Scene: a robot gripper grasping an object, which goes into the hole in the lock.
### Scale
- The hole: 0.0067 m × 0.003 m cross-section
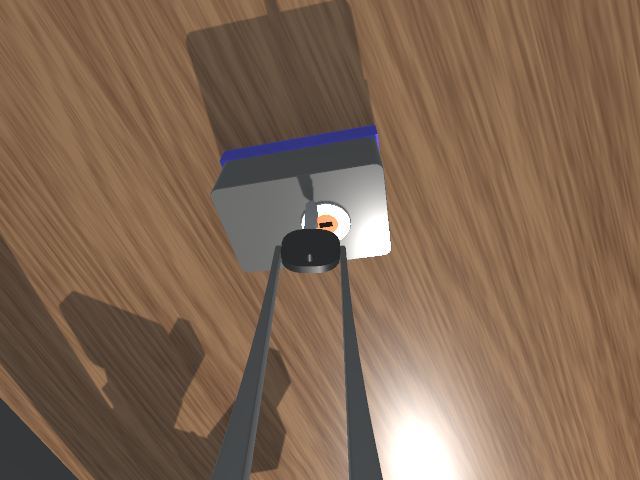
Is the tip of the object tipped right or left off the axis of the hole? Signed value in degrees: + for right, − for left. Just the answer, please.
-1
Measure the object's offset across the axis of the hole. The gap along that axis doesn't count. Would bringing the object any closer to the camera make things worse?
Yes
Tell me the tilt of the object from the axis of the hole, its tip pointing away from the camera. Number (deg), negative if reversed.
0
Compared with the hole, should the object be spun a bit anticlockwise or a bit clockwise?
anticlockwise
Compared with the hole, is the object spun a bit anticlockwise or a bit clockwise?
clockwise
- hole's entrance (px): (325, 224)
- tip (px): (312, 202)
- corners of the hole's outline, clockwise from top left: (318, 223), (332, 221), (333, 226), (319, 228)
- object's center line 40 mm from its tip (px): (310, 258)
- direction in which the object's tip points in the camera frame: [0.00, -0.60, 0.80]
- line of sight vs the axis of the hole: 36°
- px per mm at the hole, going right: 2.0
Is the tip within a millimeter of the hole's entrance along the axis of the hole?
yes
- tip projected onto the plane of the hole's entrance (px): (312, 202)
